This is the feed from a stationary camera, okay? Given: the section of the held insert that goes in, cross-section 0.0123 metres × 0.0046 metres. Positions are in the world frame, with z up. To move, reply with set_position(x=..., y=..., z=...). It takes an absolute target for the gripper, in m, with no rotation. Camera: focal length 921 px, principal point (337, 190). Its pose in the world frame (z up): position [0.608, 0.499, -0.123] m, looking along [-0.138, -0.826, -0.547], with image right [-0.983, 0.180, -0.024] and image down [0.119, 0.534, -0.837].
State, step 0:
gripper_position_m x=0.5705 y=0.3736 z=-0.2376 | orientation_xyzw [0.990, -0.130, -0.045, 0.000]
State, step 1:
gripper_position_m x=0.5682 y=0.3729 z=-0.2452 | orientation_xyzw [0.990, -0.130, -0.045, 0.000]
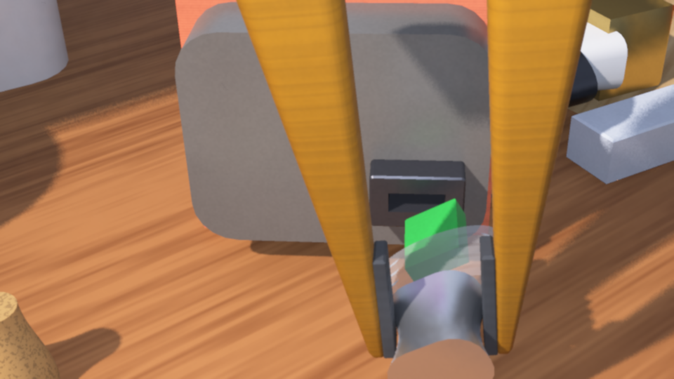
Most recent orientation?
[0.990, -0.130, -0.045, 0.000]
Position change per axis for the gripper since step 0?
x=-0.0023 y=-0.0007 z=-0.0076
